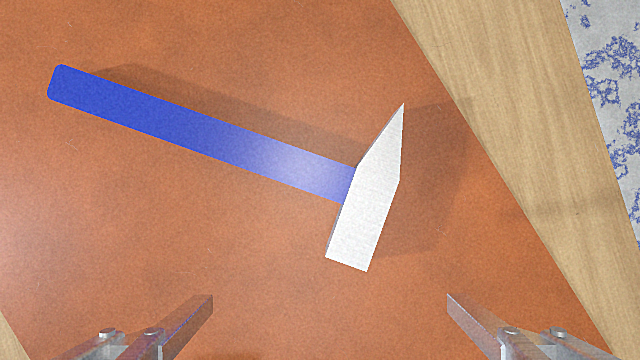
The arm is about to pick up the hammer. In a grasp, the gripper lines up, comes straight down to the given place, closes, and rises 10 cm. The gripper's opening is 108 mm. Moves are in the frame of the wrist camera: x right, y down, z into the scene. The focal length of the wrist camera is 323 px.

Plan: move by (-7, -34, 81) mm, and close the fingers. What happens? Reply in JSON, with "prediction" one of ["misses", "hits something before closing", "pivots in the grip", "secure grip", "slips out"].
{"prediction": "pivots in the grip"}
